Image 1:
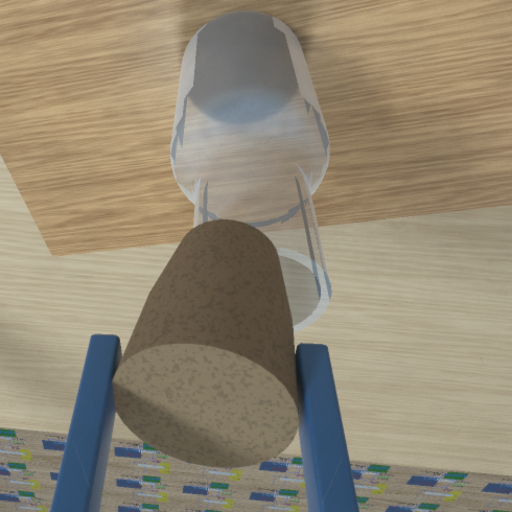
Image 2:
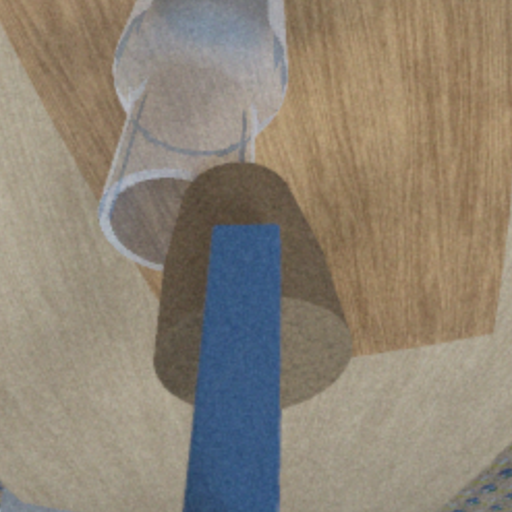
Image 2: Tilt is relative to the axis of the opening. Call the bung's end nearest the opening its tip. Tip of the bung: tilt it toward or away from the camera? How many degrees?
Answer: Toward, 8°
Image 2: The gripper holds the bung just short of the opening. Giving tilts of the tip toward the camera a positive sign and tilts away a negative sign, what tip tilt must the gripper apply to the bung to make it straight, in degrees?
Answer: +8°
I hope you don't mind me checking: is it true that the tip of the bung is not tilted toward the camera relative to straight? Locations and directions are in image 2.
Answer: Yes
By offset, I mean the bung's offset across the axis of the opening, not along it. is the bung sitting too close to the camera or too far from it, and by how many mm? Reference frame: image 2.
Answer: too close to the camera, 12.5 mm
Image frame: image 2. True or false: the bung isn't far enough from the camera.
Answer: True
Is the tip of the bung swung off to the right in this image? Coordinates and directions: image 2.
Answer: No.
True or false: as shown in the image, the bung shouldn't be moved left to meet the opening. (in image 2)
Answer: False
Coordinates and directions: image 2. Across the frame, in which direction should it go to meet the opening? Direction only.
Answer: left
